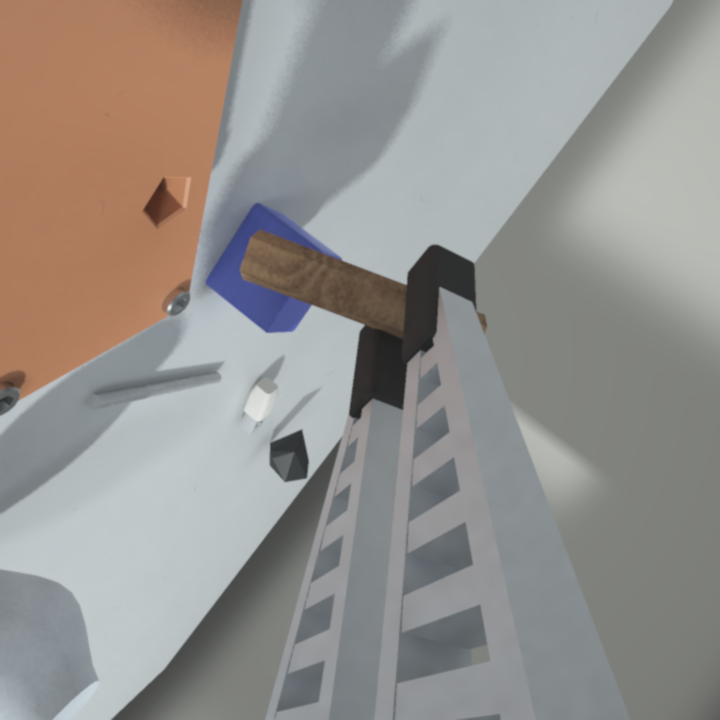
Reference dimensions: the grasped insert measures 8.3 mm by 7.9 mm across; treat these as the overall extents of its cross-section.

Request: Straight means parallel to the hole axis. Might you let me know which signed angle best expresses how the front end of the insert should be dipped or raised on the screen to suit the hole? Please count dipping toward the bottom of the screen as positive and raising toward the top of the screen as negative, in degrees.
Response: -17°
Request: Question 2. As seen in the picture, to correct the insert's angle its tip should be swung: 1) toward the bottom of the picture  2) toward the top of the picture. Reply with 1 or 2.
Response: 2
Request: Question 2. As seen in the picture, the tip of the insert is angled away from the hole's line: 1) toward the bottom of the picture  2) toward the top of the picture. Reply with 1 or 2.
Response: 1
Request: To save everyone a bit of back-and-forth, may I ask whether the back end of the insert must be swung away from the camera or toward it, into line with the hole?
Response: Toward
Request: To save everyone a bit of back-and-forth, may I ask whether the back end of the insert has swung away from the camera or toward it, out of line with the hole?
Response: Away
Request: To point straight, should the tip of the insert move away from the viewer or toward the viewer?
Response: away
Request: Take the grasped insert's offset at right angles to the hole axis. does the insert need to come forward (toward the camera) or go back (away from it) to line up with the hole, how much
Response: forward, 4.1 mm
